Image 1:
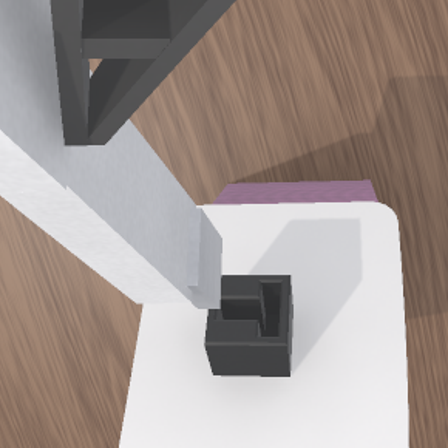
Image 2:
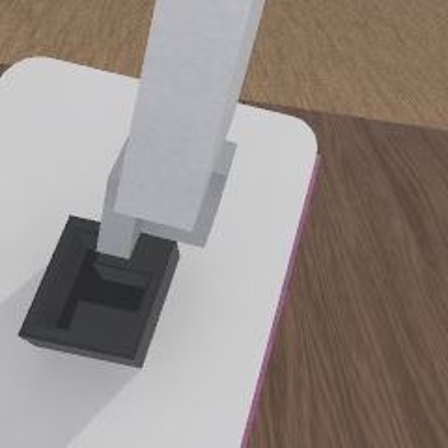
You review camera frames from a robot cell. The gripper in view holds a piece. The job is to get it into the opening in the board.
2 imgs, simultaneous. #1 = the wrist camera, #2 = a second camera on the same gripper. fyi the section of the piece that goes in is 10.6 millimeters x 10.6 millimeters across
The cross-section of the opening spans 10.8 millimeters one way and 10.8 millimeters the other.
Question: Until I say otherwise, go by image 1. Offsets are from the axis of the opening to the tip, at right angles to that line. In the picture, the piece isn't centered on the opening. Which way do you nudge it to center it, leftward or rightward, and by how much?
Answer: Rightward, 8 mm
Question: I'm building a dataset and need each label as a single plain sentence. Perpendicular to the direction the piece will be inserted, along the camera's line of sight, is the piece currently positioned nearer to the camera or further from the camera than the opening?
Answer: It is positioned nearer to the camera.
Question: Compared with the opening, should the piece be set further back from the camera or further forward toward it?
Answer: Further back
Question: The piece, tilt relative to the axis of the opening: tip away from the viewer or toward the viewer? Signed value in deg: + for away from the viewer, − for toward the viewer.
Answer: 17
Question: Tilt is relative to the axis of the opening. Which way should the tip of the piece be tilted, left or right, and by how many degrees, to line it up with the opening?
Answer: Left, 9 degrees
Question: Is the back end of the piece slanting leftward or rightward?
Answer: It slants leftward.
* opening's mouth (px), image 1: x=248, y=308
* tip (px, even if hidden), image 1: x=187, y=274
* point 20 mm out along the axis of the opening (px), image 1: x=236, y=239
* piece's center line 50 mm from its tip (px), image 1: x=46, y=131
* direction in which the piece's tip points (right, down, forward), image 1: [0.33, 0.34, 0.88]
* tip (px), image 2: x=163, y=221
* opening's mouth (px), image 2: x=100, y=284
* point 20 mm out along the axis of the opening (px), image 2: x=77, y=252
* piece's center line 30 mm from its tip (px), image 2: x=206, y=43
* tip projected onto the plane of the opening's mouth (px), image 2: x=171, y=253
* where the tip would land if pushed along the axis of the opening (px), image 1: x=204, y=333
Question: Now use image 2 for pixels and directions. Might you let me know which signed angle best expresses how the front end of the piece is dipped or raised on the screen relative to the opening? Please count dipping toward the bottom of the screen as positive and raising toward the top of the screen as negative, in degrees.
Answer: +18°
